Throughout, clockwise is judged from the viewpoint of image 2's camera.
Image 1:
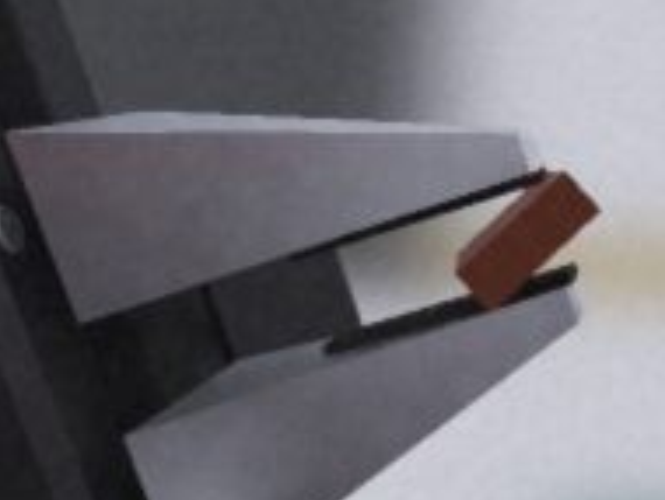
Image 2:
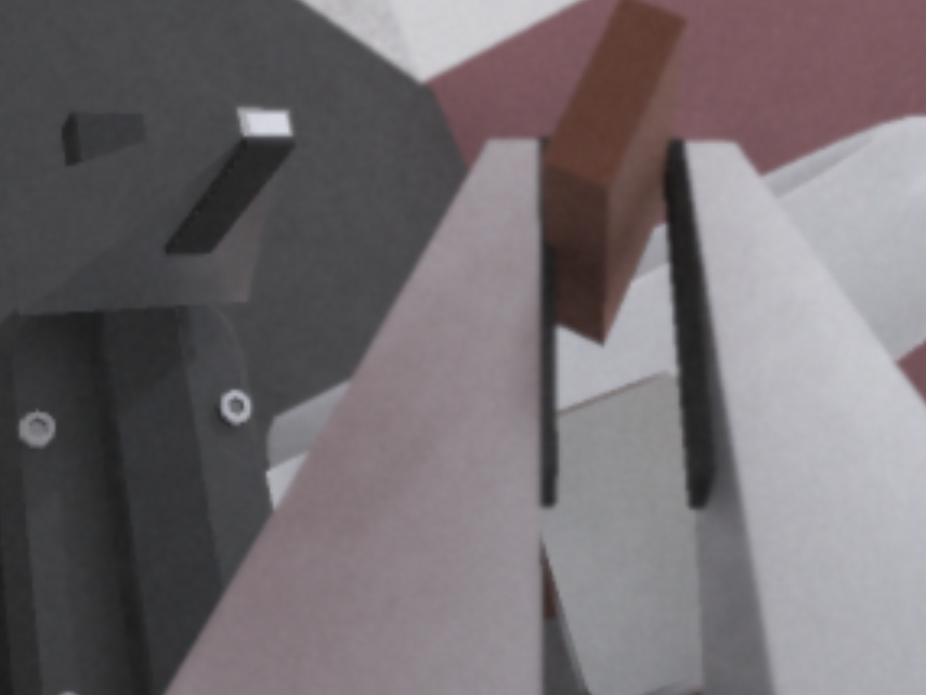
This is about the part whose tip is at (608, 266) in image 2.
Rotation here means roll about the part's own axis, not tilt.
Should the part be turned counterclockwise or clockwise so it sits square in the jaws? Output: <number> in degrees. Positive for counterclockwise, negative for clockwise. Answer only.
24.8
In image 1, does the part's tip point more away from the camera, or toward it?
toward
